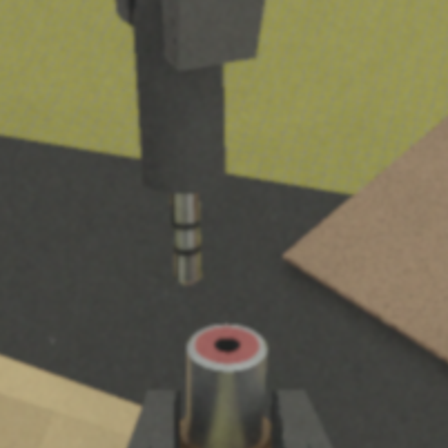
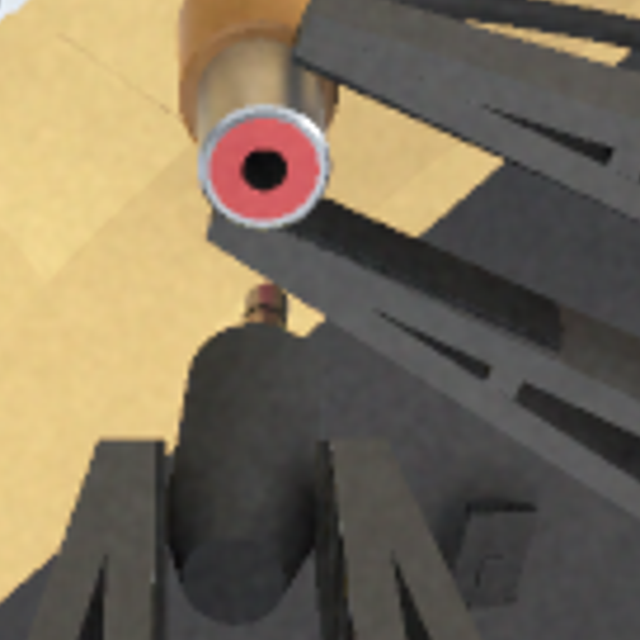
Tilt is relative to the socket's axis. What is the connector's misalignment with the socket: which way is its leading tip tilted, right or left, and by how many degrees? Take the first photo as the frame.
Right, 2.2 degrees

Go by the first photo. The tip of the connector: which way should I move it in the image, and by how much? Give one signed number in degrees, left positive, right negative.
2.2°

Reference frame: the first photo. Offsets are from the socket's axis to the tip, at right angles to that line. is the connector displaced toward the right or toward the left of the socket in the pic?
toward the left

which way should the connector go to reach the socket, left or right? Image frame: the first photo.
right

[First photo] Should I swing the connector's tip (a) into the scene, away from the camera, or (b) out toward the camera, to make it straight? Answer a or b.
a

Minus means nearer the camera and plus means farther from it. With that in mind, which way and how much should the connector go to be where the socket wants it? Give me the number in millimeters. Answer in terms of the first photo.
+2.4 mm
